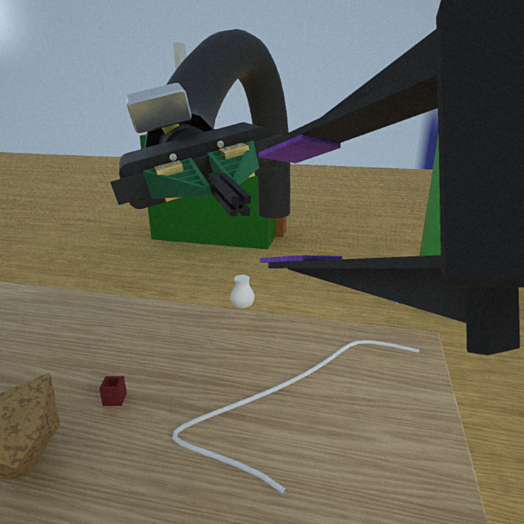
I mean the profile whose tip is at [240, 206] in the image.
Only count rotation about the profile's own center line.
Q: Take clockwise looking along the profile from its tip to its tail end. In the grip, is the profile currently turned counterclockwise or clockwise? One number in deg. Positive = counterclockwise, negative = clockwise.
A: -17
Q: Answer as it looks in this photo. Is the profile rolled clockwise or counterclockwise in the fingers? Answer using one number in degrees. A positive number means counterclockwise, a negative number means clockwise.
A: -17
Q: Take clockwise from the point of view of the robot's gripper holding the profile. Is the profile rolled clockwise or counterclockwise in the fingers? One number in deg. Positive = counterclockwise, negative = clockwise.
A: 17
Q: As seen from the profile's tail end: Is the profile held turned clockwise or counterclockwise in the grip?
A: Counterclockwise
